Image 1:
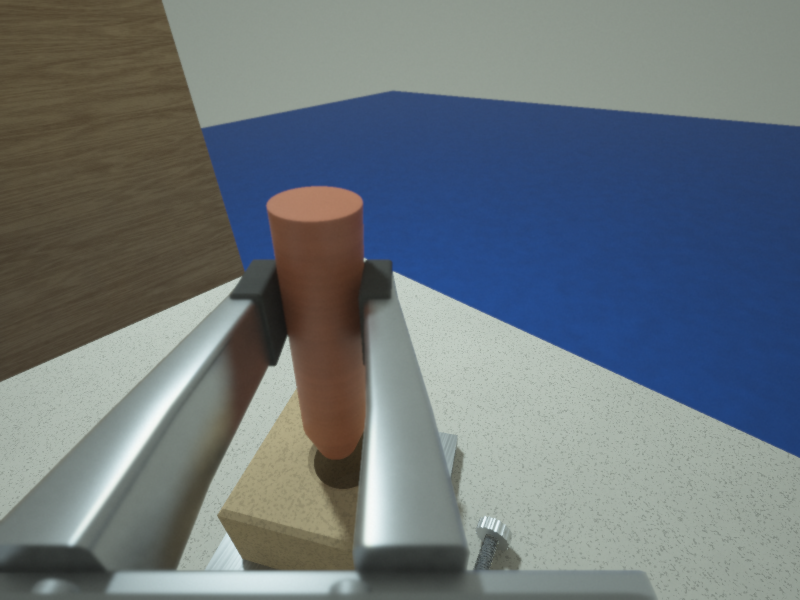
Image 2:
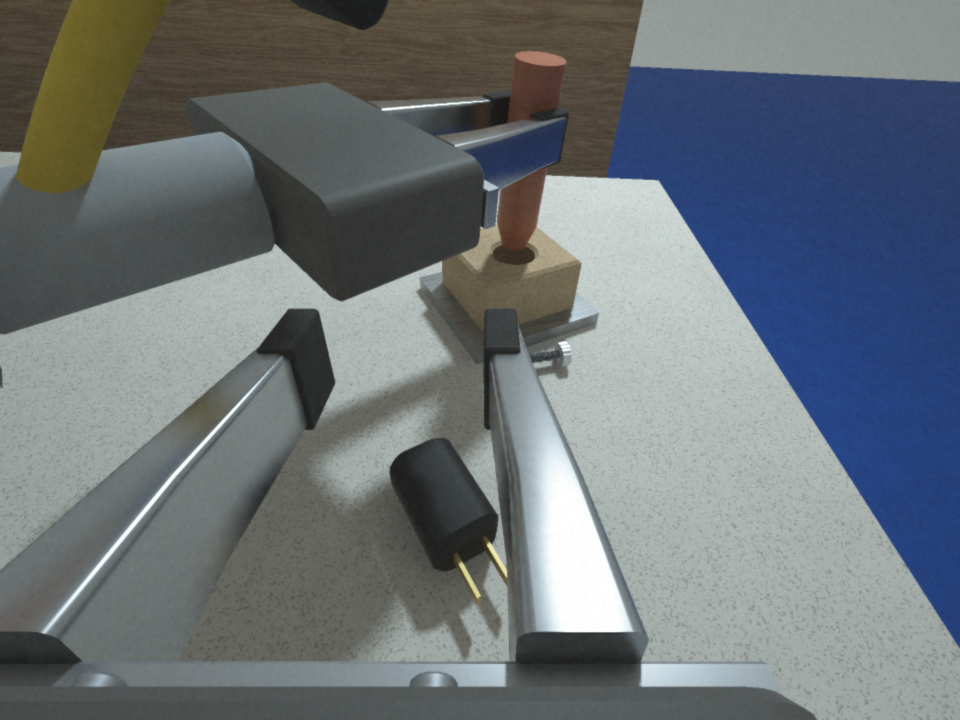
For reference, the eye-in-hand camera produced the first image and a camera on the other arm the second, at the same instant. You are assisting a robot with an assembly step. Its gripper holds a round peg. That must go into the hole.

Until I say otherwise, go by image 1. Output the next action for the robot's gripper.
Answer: Tilt the round peg's upper end 4° to the left, pivoting on its tip. Shift the round peg 3 mm to the right and 4 mm nearer to the camera. Then guide it straight in.
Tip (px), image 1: (337, 443)
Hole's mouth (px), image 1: (346, 454)
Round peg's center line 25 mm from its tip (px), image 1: (333, 400)
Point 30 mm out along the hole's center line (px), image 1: (336, 402)
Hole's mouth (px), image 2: (513, 251)
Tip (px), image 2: (513, 244)
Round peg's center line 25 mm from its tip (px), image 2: (519, 206)
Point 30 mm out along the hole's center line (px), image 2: (517, 205)
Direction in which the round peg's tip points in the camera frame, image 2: [-0.09, 0.70, 0.71]
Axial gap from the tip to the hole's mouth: 2 mm
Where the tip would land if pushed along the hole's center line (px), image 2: (513, 247)
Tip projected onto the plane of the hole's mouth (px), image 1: (338, 446)
